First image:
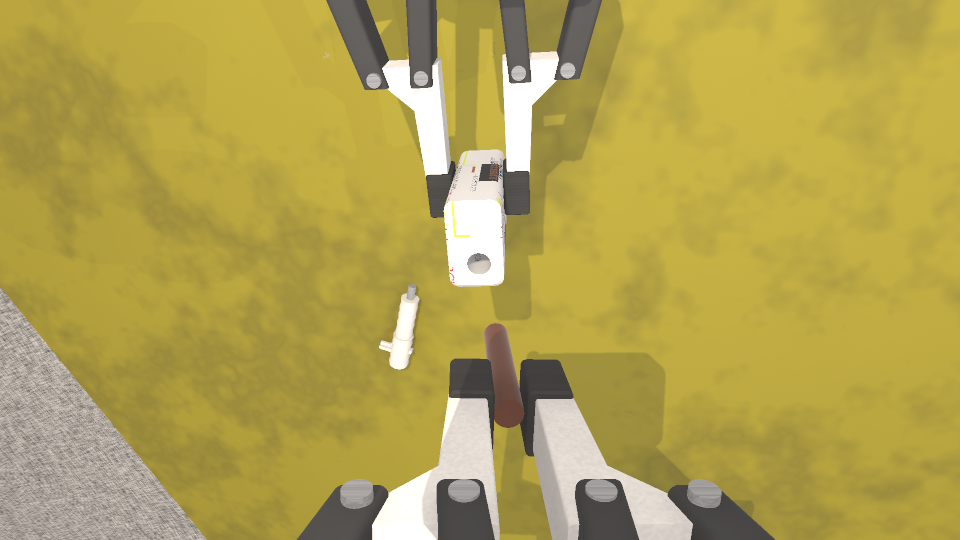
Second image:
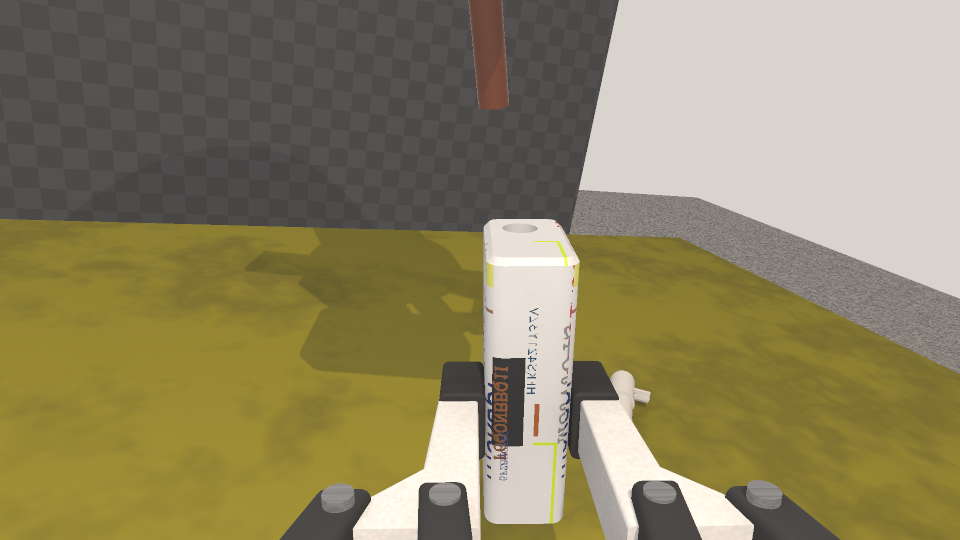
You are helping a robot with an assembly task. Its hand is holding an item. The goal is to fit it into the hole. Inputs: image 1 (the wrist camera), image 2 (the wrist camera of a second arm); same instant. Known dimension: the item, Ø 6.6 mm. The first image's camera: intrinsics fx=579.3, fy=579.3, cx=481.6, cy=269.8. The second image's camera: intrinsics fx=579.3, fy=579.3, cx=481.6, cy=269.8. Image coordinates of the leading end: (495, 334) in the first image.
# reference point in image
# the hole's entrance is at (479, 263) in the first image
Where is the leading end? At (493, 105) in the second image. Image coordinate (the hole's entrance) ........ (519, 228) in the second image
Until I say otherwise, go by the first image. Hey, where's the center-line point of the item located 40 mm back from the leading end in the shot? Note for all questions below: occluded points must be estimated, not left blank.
(506, 403)
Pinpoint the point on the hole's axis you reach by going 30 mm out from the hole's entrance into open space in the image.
(472, 312)
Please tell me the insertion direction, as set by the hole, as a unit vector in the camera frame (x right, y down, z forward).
[0.05, -0.44, 0.90]
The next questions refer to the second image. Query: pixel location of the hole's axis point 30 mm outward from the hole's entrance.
(524, 80)
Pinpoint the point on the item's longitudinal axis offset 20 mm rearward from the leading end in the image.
(485, 4)
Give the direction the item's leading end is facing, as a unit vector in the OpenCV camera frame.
[0.09, 0.86, 0.51]
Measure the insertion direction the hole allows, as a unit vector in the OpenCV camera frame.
[0.00, 0.94, 0.34]
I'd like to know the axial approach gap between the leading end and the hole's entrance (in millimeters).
24 mm
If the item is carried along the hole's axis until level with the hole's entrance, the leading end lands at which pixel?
(492, 215)
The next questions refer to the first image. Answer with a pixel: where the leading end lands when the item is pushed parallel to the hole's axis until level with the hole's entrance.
(498, 293)
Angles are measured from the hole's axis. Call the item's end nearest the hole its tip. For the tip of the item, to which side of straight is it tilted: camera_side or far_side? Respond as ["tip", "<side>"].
["tip", "far_side"]
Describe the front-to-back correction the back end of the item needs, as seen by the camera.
Leaning away from the camera
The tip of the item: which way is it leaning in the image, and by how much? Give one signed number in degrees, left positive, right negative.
4.3°
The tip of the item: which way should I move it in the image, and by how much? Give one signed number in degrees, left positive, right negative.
-4.3°
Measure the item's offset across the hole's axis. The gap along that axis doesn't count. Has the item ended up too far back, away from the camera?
Yes
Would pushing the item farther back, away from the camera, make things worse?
Yes
